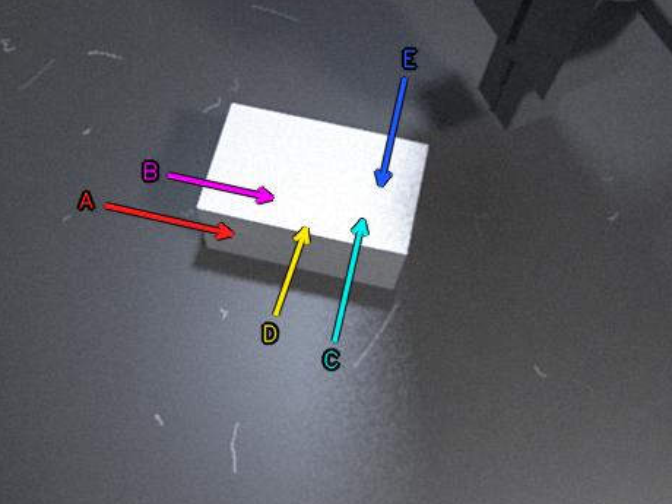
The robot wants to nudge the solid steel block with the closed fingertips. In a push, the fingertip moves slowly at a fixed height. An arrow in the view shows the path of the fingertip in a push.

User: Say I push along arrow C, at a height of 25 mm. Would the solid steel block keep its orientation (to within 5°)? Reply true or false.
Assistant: false
